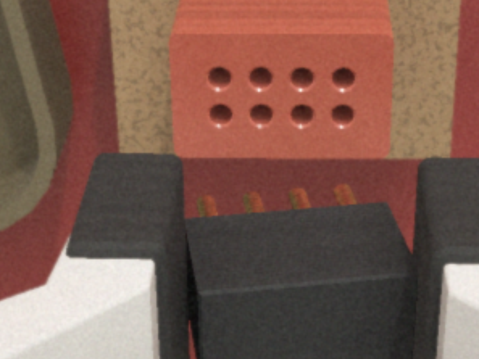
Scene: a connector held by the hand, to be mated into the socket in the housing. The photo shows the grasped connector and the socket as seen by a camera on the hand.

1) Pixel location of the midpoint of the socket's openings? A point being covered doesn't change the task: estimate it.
(281, 97)
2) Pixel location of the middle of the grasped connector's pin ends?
(274, 217)
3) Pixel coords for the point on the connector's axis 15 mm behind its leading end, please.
(298, 294)
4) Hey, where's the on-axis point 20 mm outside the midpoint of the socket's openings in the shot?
(277, 177)
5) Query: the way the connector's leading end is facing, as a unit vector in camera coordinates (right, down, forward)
[-0.17, -0.46, 0.87]
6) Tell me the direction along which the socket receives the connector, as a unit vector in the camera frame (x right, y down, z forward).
[0.02, -0.46, 0.89]
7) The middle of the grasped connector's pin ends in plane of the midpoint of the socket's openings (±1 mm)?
no
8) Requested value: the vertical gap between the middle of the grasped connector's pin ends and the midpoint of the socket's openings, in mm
20.9 mm
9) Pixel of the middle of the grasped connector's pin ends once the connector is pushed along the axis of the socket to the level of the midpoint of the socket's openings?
(278, 130)
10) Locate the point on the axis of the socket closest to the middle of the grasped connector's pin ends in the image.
(277, 181)
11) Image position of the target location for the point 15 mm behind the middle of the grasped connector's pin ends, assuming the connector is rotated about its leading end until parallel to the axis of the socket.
(270, 295)
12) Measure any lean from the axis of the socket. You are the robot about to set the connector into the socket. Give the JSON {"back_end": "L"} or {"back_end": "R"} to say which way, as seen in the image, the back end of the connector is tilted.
{"back_end": "R"}
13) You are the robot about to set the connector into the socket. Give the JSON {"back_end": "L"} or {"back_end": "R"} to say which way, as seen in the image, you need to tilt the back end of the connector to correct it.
{"back_end": "L"}
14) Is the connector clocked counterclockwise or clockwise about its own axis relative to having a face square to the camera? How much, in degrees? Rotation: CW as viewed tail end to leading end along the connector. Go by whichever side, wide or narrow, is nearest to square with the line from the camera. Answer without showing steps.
clockwise, 14.8°
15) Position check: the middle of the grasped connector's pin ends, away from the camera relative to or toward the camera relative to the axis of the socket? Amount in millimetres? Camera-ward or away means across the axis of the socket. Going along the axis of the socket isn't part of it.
away, 4.6 mm
